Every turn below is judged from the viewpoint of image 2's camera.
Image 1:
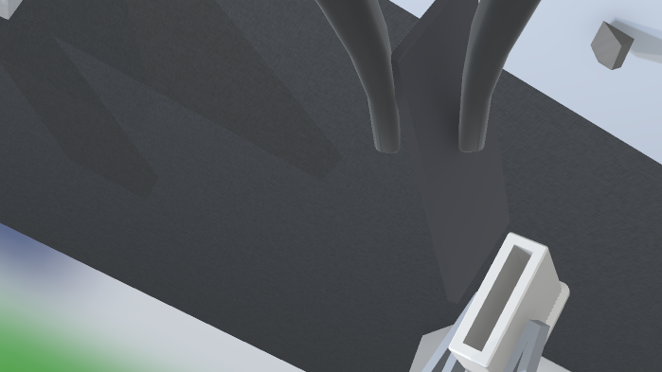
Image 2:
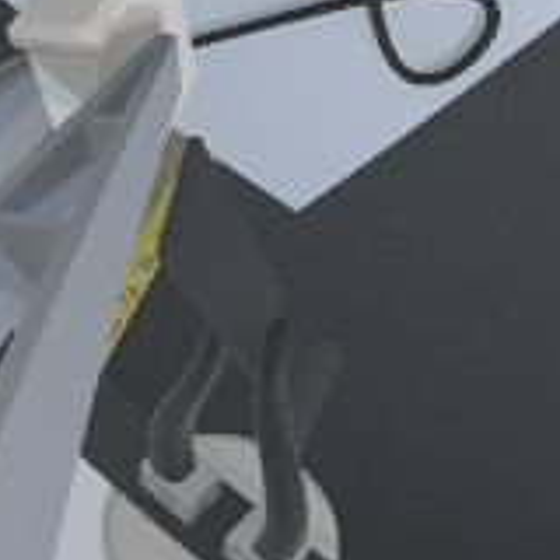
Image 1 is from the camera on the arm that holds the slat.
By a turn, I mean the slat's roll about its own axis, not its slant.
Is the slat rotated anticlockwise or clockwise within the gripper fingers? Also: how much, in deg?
anticlockwise, 31°
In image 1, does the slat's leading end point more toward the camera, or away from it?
away
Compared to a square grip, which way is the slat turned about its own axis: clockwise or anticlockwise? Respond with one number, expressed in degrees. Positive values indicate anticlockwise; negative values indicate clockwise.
31
